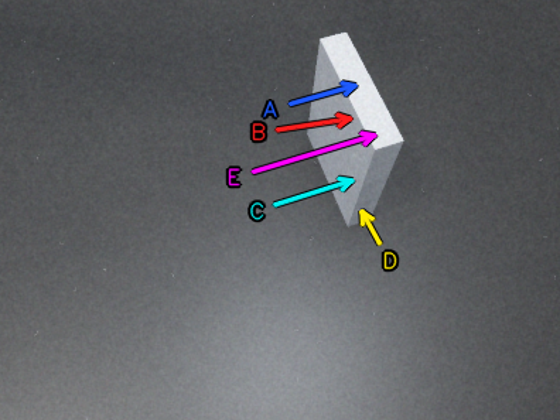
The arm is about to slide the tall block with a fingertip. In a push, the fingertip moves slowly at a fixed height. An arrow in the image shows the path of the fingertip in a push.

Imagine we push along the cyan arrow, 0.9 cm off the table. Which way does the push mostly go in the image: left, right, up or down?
right

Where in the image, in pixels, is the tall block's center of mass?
(347, 136)

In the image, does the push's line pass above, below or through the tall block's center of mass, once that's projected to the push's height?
Below it

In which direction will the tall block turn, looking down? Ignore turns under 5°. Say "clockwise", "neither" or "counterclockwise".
counterclockwise
